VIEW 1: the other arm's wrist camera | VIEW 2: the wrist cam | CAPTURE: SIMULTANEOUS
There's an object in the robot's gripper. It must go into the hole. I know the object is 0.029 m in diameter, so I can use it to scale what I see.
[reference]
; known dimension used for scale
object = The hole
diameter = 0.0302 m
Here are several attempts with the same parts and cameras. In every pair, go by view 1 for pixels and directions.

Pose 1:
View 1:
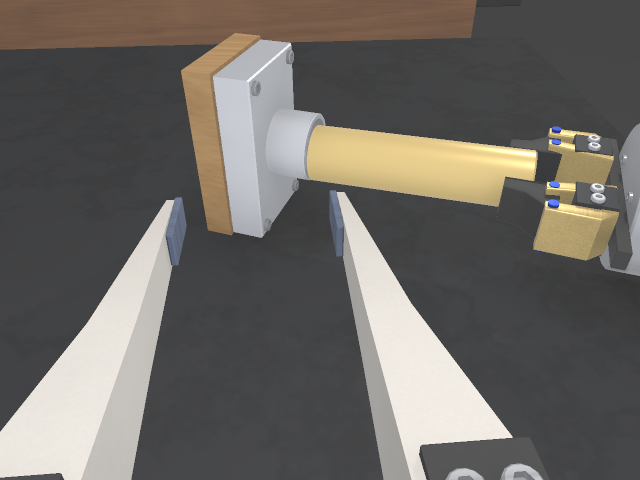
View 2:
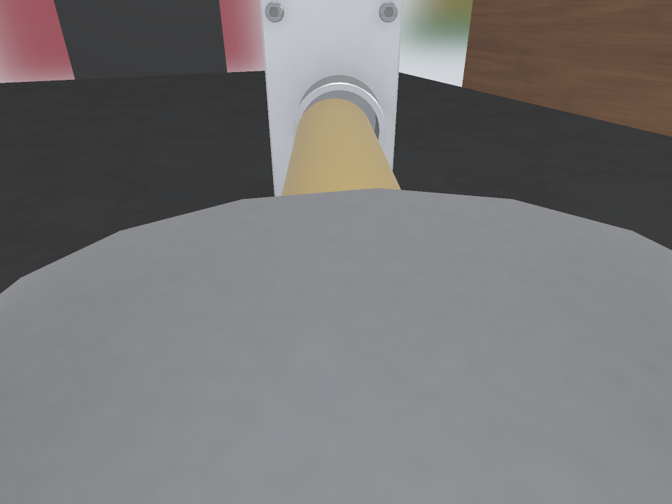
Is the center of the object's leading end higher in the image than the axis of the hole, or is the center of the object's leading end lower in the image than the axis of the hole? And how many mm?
lower, 3 mm
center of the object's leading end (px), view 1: [315, 152]
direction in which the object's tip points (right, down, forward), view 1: [-0.95, -0.17, 0.25]

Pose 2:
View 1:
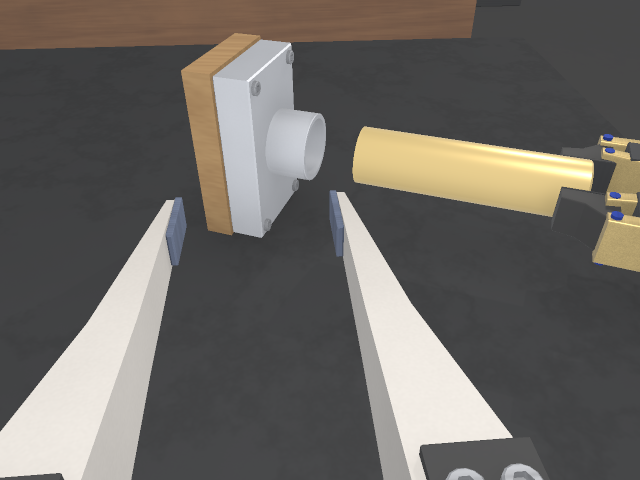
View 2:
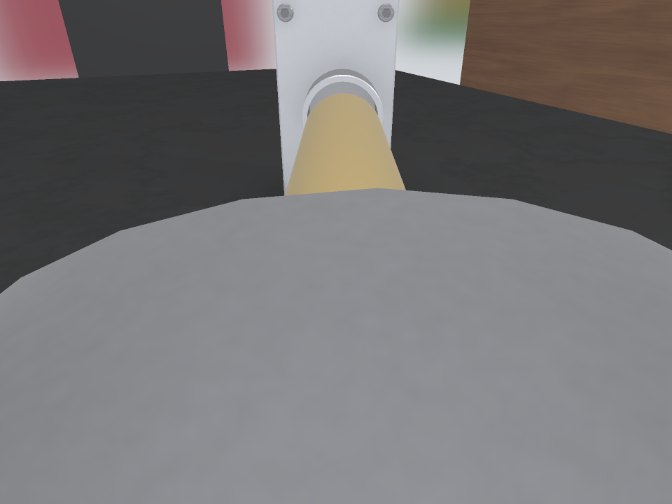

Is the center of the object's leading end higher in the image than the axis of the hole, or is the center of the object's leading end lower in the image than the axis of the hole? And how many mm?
0 mm
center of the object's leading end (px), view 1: [360, 154]
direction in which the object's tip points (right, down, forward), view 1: [-0.94, -0.20, 0.26]

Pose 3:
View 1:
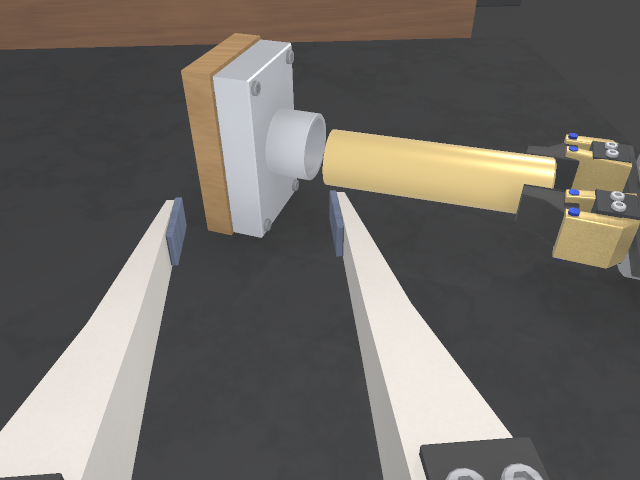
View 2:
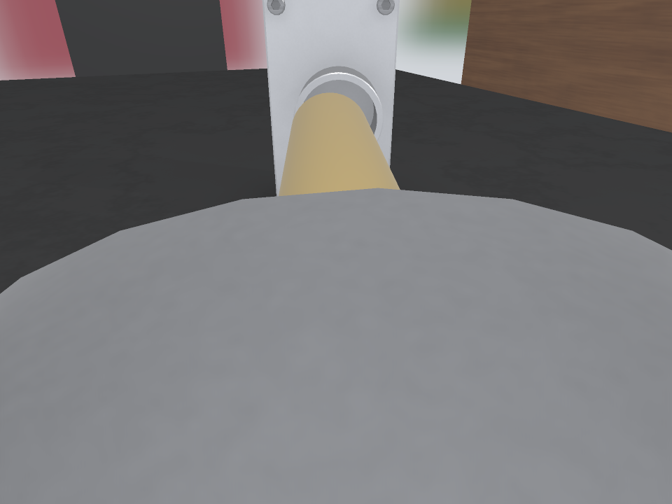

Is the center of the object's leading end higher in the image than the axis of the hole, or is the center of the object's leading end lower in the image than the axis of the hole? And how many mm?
lower, 4 mm
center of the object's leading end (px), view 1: [330, 157]
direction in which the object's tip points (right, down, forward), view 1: [-0.96, -0.17, 0.22]

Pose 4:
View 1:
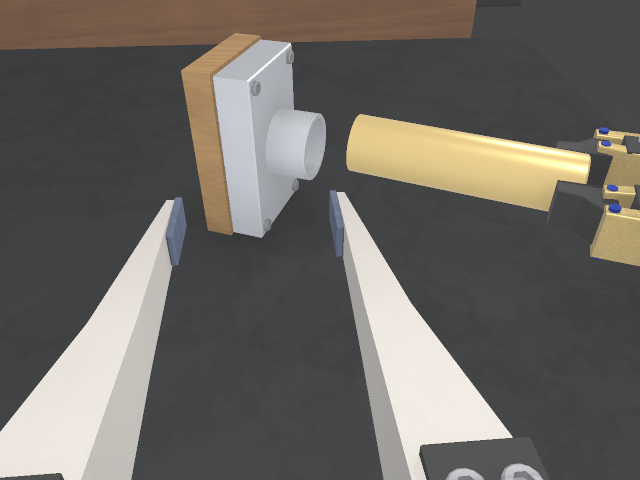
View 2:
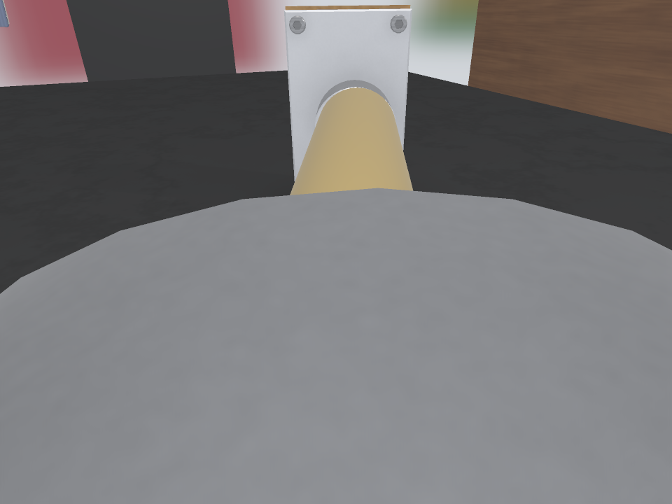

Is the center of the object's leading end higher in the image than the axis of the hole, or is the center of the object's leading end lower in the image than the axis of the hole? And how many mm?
higher, 6 mm
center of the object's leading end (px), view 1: [355, 142]
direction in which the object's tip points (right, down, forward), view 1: [-0.93, -0.23, 0.28]

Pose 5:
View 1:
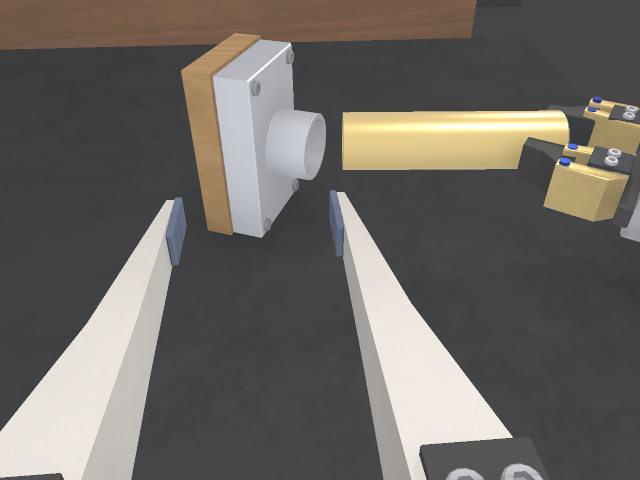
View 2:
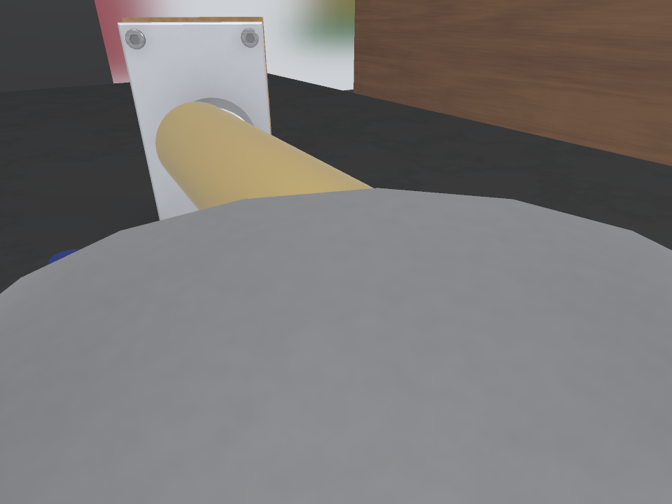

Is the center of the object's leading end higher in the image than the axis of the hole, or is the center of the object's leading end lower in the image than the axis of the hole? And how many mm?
higher, 5 mm
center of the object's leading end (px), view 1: [342, 141]
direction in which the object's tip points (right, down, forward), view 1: [-1.00, 0.00, 0.01]
